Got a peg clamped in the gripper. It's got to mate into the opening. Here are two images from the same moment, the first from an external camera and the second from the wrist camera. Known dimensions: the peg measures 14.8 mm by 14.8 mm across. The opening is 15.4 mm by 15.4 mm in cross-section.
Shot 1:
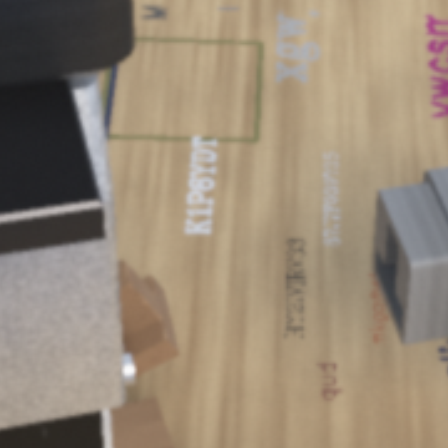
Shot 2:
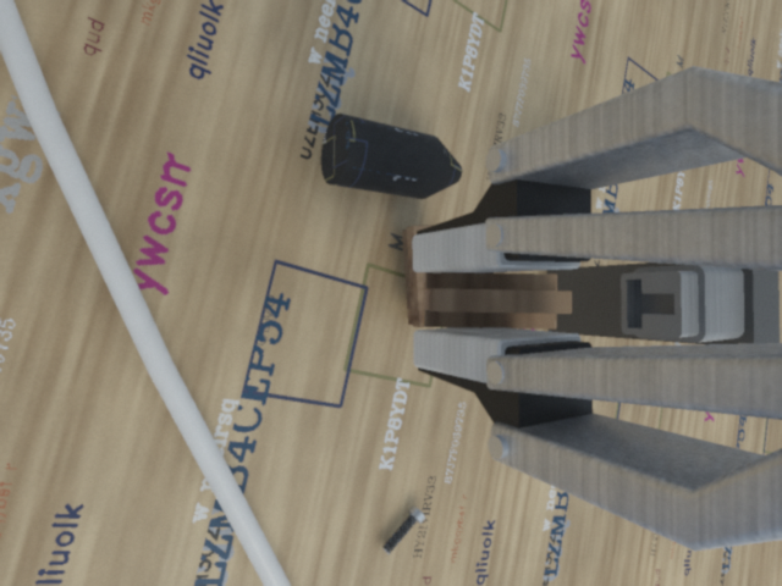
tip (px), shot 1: [150, 296]
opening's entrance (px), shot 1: [390, 267]
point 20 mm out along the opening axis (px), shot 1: [273, 287]
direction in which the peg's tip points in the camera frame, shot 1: [0.88, -0.46, -0.10]
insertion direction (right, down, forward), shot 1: [0.95, -0.15, 0.27]
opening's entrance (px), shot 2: [649, 304]
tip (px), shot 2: [561, 301]
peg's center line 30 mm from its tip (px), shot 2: [447, 299]
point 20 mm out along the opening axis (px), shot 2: [606, 305]
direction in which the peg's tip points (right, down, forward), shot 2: [1.00, 0.02, 0.04]
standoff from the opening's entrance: 39.8 mm
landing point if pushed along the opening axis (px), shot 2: [652, 299]
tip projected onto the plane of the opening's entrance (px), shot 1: [388, 257]

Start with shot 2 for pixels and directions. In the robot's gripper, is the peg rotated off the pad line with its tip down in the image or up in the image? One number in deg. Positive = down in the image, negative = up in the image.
2

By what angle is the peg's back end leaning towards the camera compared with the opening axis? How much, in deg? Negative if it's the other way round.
-28

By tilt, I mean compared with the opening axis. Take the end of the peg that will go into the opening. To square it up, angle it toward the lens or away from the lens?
Away from the lens

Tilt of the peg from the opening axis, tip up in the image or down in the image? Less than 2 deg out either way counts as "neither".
down

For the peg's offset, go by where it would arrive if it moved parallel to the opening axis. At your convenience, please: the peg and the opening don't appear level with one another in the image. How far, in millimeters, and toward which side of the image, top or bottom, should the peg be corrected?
Toward the bottom, 1.5 mm

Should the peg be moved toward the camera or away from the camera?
away from the camera

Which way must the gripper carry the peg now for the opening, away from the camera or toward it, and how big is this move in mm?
Away from the camera, 1.1 mm.

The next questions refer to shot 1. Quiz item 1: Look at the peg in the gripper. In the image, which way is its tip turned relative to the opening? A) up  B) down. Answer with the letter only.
A

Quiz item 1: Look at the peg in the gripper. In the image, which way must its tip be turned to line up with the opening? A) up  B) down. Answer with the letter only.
B

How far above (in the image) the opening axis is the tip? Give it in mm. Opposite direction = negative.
1.8
